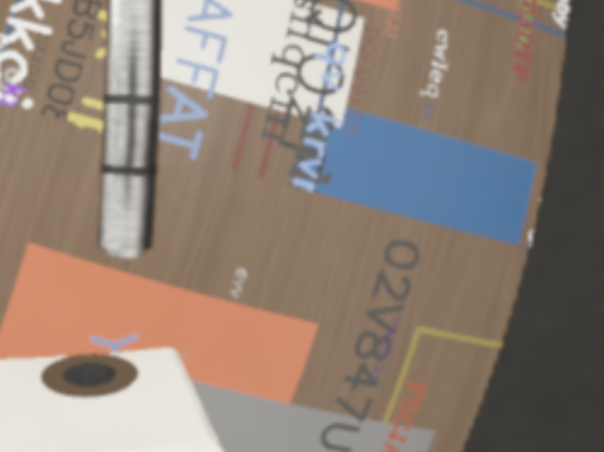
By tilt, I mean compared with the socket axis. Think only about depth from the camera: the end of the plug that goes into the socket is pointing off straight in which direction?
Toward the camera
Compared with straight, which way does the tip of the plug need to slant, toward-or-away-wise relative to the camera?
Away from the camera
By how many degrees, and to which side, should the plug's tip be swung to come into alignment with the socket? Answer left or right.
5 degrees, right
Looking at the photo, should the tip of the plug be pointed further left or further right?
It should be pointed further right.
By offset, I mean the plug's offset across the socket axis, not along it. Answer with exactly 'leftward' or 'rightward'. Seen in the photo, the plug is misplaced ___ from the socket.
rightward
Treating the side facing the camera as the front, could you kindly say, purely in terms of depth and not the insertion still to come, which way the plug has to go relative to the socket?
Toward the back
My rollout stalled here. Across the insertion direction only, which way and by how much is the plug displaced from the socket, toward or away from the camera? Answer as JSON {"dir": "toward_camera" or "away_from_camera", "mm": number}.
{"dir": "toward_camera", "mm": 4}
